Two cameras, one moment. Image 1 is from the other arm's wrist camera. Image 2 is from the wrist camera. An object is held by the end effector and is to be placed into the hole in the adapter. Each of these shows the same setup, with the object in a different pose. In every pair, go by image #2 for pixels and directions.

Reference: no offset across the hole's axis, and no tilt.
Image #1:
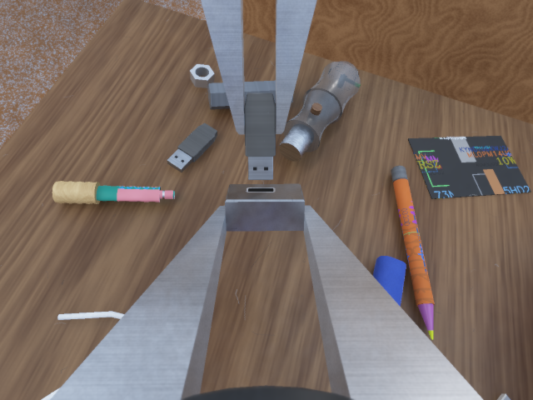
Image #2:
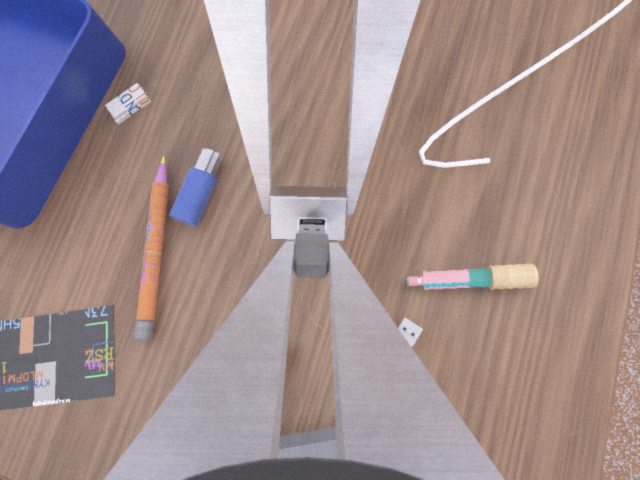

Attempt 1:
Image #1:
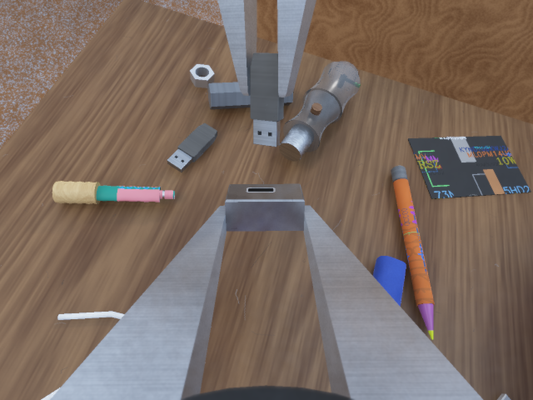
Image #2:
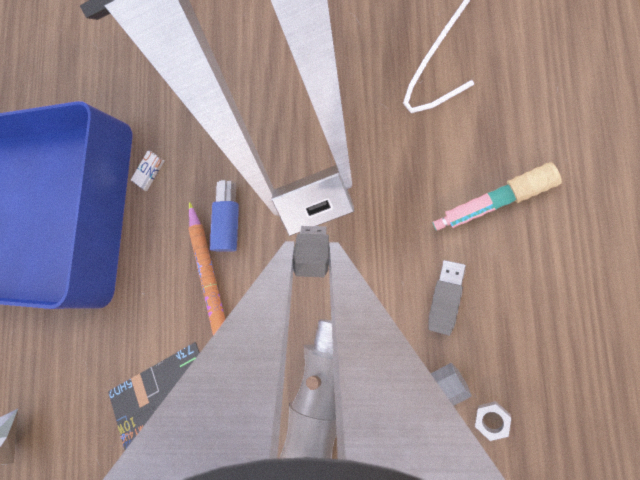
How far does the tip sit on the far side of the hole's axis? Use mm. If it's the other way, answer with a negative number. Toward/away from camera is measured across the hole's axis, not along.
+2.2

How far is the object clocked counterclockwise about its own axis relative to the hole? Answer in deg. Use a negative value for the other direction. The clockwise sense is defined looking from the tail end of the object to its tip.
-23.6

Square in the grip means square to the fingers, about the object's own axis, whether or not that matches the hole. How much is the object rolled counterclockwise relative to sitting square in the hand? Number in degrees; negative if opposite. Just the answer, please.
0.0

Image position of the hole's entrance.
(318,208)

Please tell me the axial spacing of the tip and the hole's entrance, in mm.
22.7

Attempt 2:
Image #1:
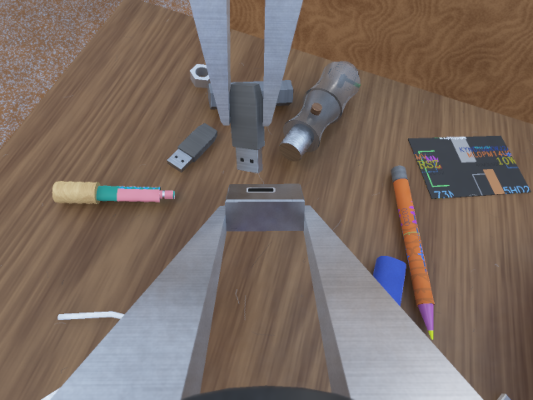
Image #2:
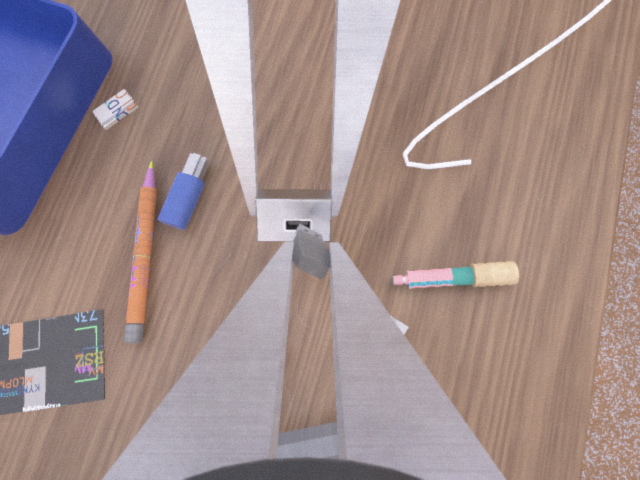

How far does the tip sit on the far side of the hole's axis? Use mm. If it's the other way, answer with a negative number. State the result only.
-0.6

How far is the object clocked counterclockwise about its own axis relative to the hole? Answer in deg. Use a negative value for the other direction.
-27.7

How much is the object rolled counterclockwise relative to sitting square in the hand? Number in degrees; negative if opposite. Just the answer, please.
-27.2

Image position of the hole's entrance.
(298,225)

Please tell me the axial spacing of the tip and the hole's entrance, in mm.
10.6

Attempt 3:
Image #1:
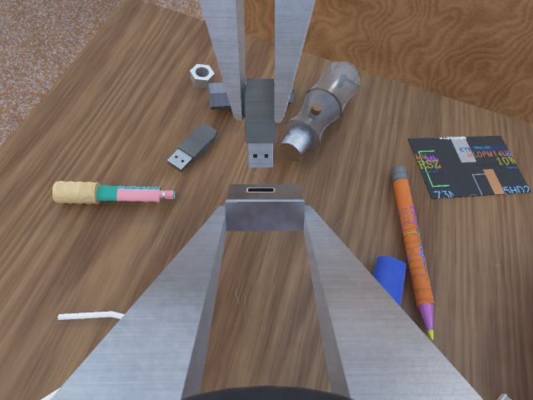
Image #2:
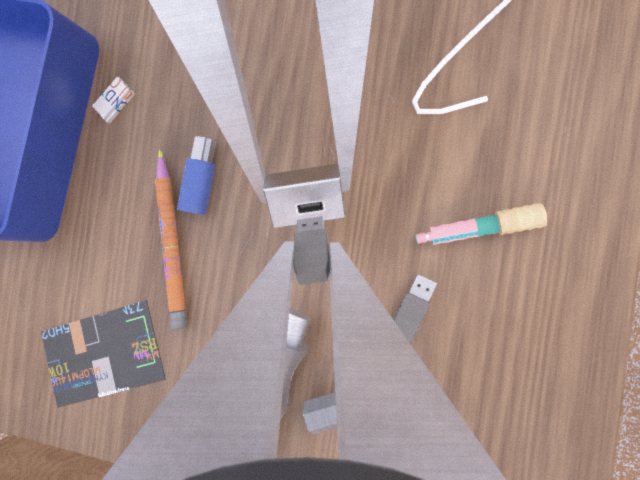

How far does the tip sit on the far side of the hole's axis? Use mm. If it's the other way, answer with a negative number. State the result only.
+0.1

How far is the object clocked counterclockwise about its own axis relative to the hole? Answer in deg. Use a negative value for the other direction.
0.0

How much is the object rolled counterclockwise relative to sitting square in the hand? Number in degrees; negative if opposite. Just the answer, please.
+10.2

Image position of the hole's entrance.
(310,207)

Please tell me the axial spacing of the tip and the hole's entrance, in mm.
12.3
